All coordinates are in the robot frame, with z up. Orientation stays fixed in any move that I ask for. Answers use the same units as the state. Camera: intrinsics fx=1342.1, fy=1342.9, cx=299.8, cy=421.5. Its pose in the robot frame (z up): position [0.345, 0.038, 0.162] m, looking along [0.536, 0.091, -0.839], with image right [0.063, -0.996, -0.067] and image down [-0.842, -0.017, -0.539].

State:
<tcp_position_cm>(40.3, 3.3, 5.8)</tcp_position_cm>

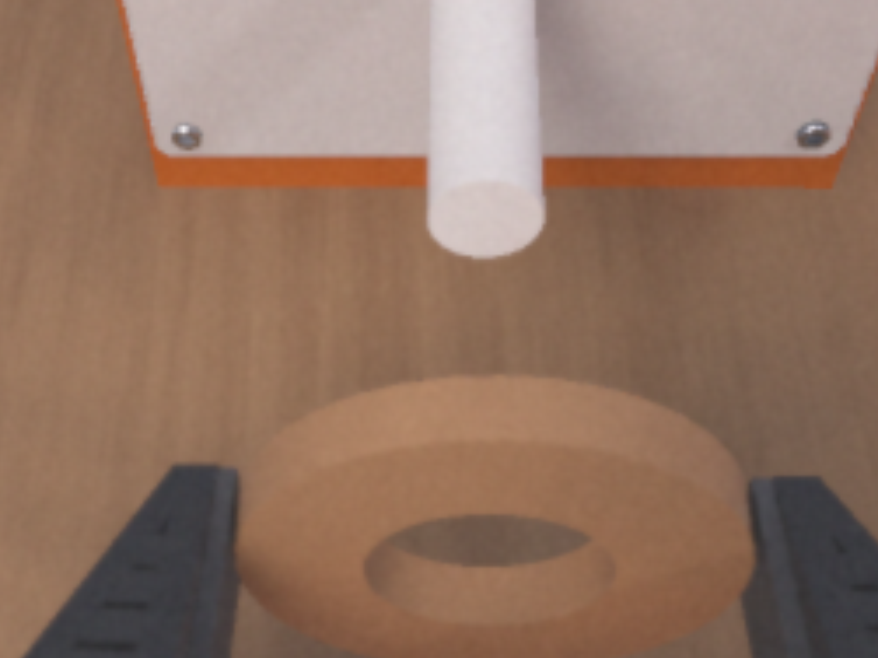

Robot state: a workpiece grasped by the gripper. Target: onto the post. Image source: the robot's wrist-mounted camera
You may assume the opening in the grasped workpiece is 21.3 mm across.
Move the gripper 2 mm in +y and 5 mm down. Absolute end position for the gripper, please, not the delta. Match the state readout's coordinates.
(40.3, 3.5, 5.3)
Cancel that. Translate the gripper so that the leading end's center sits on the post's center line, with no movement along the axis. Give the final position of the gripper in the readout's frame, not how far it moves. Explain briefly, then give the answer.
Now at (40.3, 3.3, 5.8)
Move by (0.0, 0.0, 0.3)
x: 40.3 + 0.0 = 40.3
y: 3.3 + 0.0 = 3.3
z: 5.8 + 0.3 = 6.1
Final answer: (40.3, 3.3, 6.1)
